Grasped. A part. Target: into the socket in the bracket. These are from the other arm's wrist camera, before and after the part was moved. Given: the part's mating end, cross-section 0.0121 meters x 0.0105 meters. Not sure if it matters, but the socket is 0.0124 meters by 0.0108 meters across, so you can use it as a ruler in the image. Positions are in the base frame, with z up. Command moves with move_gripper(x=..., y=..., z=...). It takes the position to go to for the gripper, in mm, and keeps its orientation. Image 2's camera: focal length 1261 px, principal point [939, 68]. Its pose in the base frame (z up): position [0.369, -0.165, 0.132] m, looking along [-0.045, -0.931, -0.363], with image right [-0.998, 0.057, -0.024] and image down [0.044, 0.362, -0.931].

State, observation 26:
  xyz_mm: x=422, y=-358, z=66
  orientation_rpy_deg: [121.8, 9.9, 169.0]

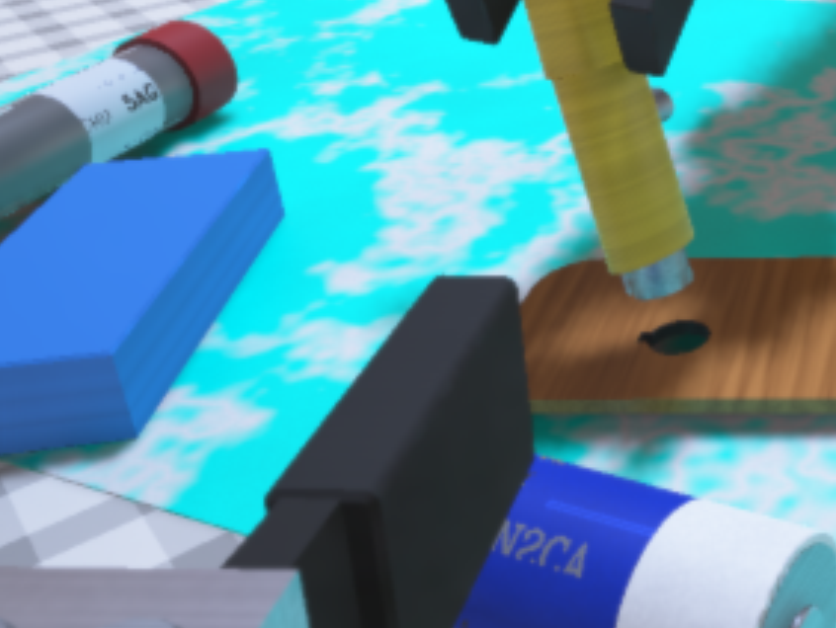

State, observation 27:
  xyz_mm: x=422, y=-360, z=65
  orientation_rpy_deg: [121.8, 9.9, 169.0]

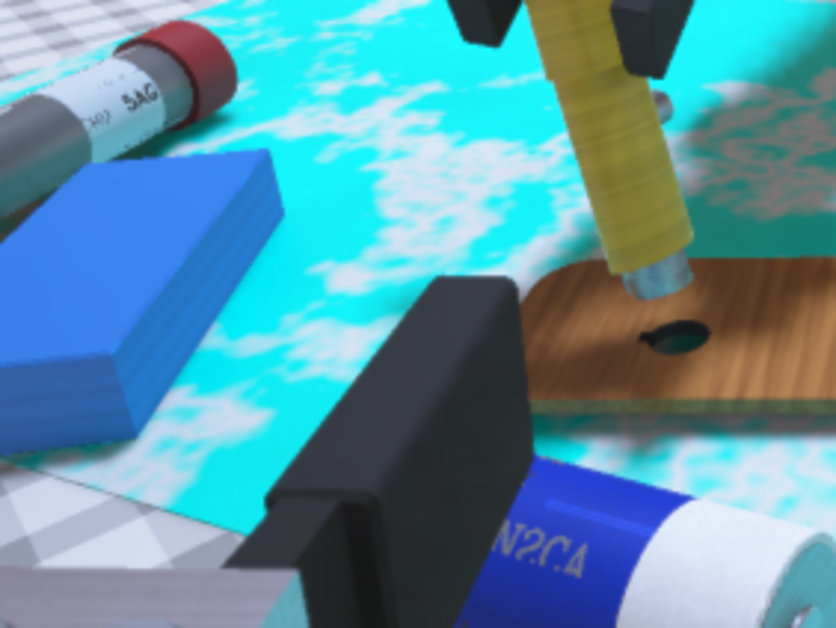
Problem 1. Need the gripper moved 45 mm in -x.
move_gripper(x=377, y=-360, z=65)
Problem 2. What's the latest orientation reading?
[121.8, 9.9, 169.0]
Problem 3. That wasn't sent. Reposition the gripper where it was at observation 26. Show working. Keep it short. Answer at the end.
Now at x=422, y=-360, z=65
Move by x=0, y=2, z=1
x: 422 + 0 = 422
y: -360 + 2 = -358
z: 65 + 1 = 66
Final answer: move_gripper(x=422, y=-358, z=66)
